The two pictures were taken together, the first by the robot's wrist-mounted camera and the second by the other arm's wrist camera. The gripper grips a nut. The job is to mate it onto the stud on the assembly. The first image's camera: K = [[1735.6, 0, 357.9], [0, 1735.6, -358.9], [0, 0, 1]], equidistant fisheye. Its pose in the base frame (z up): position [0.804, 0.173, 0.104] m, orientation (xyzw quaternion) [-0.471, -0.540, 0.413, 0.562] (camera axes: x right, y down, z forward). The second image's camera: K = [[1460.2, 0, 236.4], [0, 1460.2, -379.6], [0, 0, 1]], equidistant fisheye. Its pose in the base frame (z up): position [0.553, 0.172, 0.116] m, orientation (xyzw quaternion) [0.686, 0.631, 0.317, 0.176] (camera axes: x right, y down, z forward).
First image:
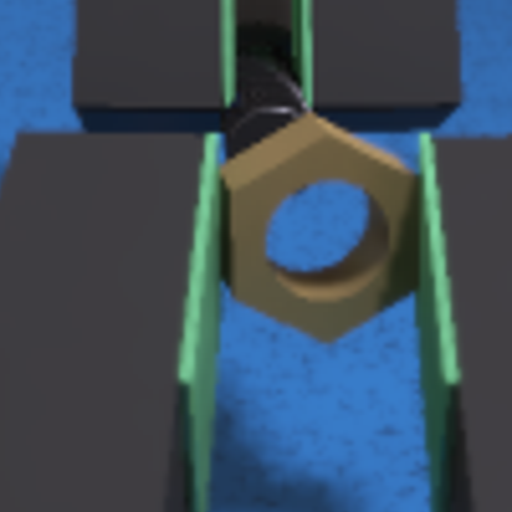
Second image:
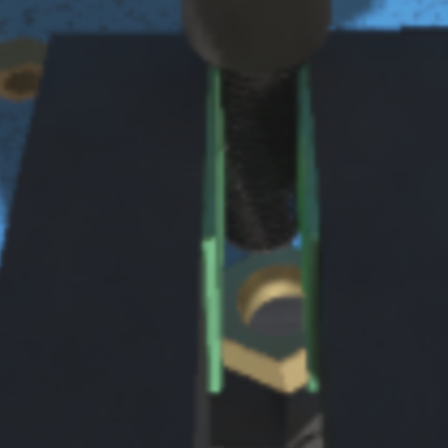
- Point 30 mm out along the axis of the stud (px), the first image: (297, 271)
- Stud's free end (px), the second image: (260, 219)
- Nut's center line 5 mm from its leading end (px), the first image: (323, 234)
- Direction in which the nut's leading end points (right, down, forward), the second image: [-0.14, -0.80, -0.58]
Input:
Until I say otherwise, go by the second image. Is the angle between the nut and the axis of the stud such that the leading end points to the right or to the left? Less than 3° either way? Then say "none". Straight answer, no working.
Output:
Left
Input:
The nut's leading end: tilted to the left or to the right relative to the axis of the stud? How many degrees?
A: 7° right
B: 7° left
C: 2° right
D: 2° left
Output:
B
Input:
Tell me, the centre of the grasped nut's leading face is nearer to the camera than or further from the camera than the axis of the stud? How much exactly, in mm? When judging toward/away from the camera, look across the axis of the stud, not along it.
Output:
0 mm
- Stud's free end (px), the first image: (274, 154)
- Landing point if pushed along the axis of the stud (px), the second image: (278, 217)
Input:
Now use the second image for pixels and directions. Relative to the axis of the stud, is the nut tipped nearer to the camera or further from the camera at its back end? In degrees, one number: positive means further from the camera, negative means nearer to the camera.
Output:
0
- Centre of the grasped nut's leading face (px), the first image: (308, 214)
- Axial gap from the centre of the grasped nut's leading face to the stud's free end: 16 mm
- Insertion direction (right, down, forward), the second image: [-0.02, -0.81, -0.58]
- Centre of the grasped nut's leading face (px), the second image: (278, 299)
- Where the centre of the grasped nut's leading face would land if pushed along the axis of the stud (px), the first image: (294, 156)
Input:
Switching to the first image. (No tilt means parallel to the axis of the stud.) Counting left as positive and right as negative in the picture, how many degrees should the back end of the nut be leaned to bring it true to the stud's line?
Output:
7°
